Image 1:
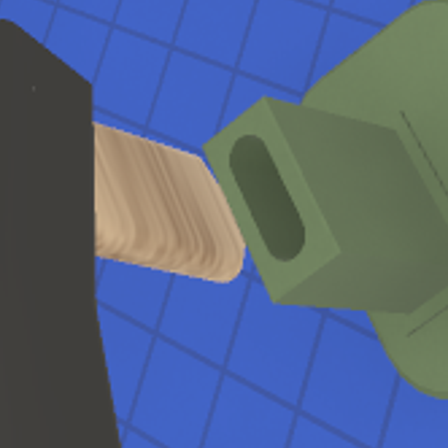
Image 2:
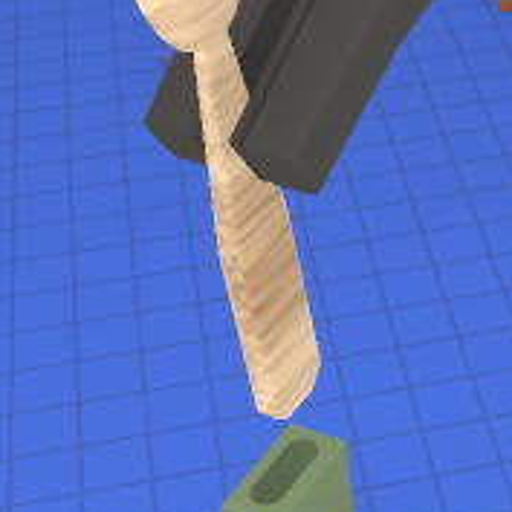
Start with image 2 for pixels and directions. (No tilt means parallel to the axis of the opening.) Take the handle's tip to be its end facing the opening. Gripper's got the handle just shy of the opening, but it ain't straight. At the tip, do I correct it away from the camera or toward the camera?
Away
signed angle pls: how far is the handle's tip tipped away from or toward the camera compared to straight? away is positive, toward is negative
-3°
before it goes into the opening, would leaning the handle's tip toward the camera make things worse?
yes
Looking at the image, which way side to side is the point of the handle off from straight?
Right
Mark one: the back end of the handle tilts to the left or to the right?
left
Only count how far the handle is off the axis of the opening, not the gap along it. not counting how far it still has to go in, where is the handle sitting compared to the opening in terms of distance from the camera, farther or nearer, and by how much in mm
farther, 3 mm
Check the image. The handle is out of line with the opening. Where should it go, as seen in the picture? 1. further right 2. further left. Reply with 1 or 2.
2
